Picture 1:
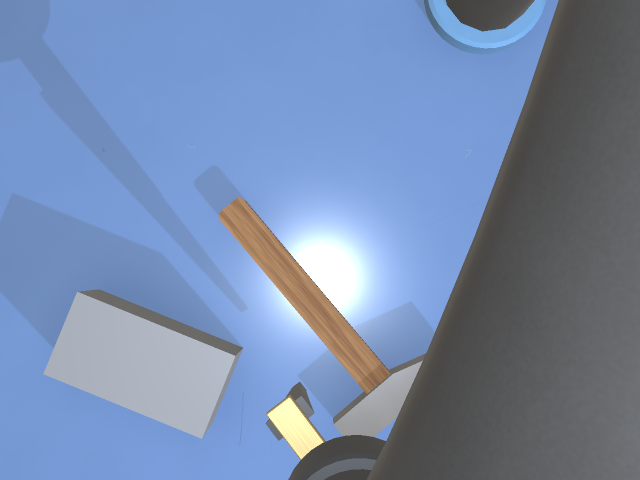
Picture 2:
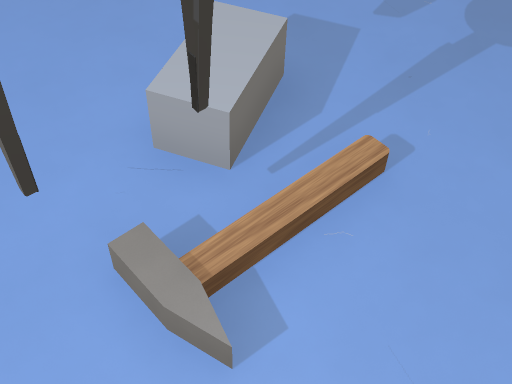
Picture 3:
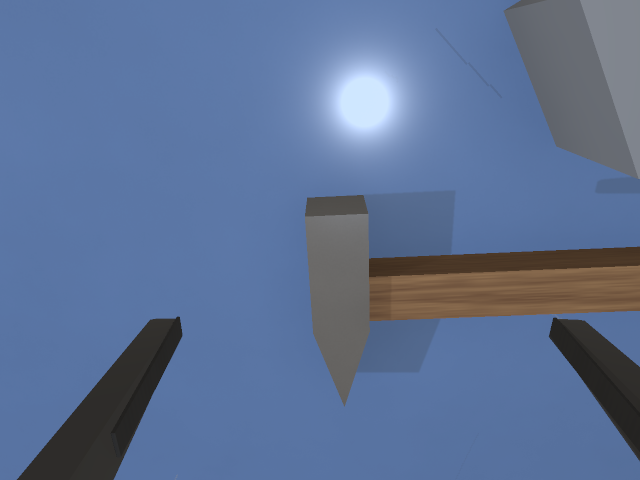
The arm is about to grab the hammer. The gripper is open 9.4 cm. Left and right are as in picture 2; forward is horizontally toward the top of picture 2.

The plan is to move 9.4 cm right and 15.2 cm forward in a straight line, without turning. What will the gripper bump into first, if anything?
Nothing
